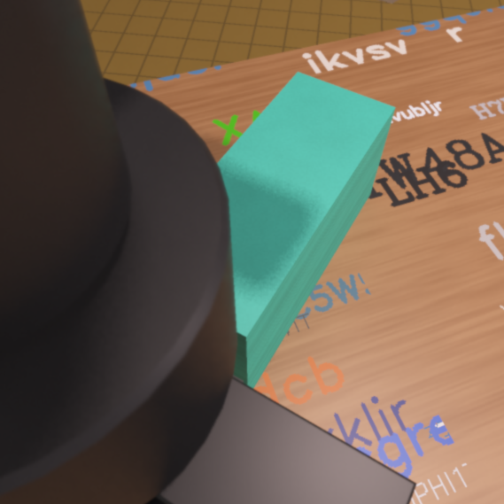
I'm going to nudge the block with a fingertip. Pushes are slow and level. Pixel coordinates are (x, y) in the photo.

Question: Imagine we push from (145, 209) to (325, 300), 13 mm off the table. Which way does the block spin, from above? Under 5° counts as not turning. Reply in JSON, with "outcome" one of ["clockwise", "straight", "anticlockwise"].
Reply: {"outcome": "anticlockwise"}
